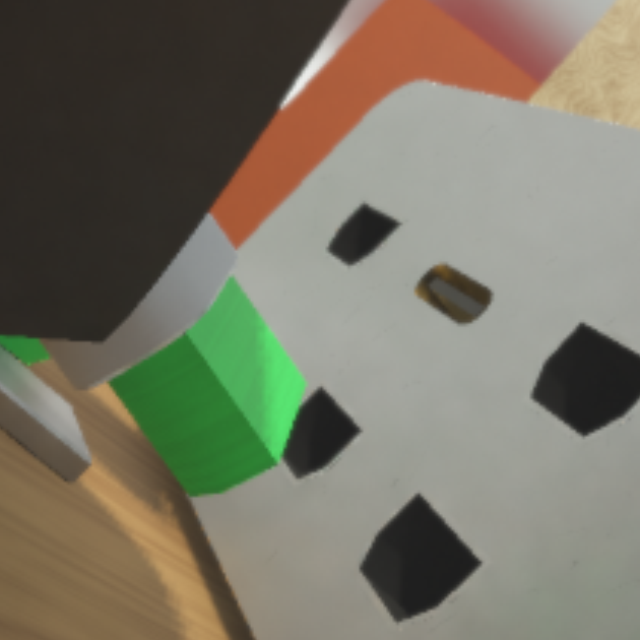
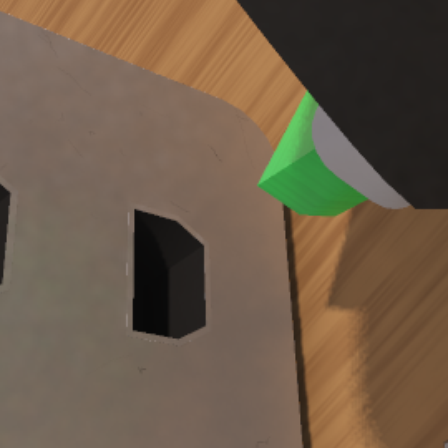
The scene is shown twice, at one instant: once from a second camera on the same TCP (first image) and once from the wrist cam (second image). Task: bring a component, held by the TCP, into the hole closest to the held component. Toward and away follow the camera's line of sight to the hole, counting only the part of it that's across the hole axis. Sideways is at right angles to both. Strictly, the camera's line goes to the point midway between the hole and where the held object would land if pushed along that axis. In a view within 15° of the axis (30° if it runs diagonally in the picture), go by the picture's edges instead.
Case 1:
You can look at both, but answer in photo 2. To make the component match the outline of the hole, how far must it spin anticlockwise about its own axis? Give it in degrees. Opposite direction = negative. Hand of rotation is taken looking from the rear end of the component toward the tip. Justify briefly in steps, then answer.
Across its tip, its midline runs from [284, 132] to [350, 180]
Matched to the hole, that would run from [280, 147] to [353, 165]
So it's rolled about 23° clockwise
So: +23
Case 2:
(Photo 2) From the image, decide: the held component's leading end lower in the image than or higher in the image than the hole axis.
higher
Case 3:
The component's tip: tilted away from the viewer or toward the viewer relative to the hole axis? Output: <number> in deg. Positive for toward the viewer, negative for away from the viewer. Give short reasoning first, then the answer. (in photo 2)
Tip at [317, 156]
10 mm back along its center line: [358, 130]
If it were straight, that would be at [369, 121]
The difference has a component of 11.7 px toward the viewer
At about 4.43 px/mm, that's 11.7 / 4.43 = 2.6 mm
Its rear end leans asin(2.6 / 10) = 15° that way, so its tip points away from the viewer
So: -15
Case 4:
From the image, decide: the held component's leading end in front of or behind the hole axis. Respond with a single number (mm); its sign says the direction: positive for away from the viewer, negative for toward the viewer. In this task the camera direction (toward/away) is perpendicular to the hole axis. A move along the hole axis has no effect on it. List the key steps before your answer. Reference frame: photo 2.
Photo 2: tip at [317, 156], hole at [170, 276]
Photo 1: tip at [249, 446], hole at [413, 560]
Let g be the gap along the axis, d the offset away from photo 2's camera, and s the offset downward in photo 2
s ≈ -2.1 mm
In photo 2 it looks 24.0 mm out along the axis: 0.67 g + 0.74 d + 0.01 s = 24.0
In photo 1 it looks 20.4 mm out along the axis: 0.78 g - 0.37 d + 0.5 s = 20.4
Solving: g = 30.0 mm, d = 5.3 mm
So: +5.3
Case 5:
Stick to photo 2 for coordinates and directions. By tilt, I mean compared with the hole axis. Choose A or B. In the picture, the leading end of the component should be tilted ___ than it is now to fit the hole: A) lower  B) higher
A
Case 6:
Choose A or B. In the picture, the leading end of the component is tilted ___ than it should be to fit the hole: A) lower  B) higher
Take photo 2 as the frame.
B
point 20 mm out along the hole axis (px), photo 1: [311, 464]
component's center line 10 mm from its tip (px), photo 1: [195, 369]
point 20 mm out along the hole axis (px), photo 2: [258, 216]
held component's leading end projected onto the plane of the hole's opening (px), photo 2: [184, 248]
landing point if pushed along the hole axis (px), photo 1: [413, 597]
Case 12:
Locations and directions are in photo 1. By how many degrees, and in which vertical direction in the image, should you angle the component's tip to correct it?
11° up
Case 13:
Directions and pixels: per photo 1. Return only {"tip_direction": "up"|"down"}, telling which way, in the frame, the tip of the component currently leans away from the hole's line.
{"tip_direction": "down"}
